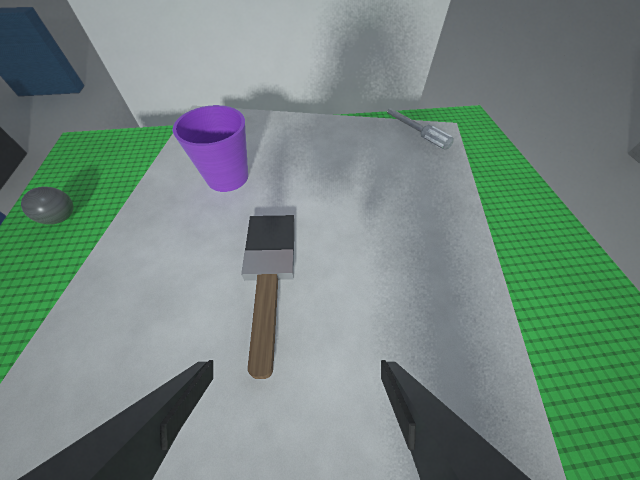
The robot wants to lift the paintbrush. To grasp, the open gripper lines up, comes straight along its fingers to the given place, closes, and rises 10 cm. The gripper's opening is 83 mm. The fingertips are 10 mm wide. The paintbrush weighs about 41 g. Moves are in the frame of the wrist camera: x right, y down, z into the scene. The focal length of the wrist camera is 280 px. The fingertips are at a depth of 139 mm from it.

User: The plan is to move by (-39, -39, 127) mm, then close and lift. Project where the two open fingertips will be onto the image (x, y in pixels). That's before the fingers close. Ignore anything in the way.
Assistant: (223, 266) and (311, 266)

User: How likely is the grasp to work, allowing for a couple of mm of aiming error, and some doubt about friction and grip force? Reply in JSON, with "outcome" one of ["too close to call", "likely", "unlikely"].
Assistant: {"outcome": "likely"}
